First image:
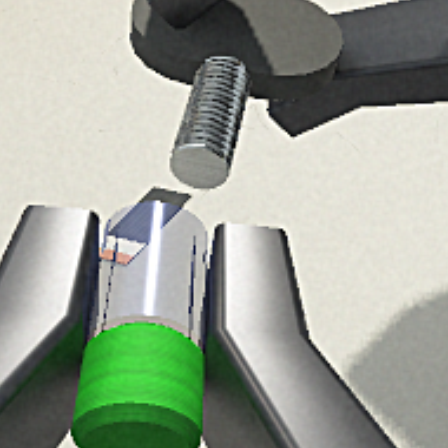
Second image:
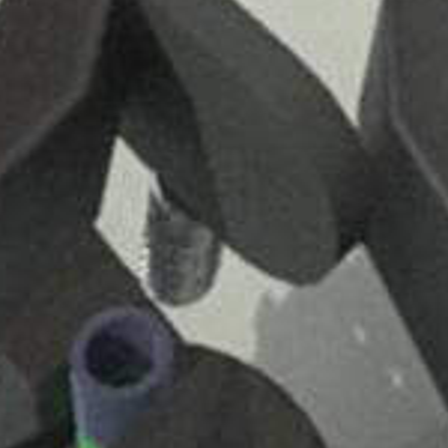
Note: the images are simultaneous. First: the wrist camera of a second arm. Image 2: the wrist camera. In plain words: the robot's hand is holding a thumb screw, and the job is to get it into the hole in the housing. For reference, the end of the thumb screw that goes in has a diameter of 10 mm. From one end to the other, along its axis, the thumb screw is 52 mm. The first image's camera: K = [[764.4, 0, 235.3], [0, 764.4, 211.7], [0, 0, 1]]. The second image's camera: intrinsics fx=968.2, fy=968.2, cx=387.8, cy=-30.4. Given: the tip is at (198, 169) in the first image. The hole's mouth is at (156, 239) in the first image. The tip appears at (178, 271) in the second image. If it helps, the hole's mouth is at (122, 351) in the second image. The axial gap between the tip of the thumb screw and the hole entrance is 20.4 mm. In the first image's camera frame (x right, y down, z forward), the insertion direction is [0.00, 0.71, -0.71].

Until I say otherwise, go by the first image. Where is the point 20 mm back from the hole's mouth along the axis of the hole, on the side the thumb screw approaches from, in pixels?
(165, 142)

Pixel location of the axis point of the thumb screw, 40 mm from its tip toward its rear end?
(237, 28)

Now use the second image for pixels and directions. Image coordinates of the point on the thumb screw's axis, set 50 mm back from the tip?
(224, 35)

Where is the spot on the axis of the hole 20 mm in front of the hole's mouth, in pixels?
(119, 270)

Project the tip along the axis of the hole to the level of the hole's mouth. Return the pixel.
(175, 353)

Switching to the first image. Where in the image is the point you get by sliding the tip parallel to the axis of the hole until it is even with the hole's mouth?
(194, 266)

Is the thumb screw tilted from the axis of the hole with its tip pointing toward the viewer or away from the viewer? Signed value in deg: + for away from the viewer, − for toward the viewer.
3

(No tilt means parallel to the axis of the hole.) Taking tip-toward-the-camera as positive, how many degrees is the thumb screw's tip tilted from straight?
-3 degrees

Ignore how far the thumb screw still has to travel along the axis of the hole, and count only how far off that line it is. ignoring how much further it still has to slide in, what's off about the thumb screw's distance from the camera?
it's too far

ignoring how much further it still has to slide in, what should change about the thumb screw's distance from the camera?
make it closer

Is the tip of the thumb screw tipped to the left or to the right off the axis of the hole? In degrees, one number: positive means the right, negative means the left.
-9

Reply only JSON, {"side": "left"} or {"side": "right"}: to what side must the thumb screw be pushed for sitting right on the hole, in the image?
{"side": "left"}

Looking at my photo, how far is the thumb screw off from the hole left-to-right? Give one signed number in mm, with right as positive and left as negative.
+5.4 mm
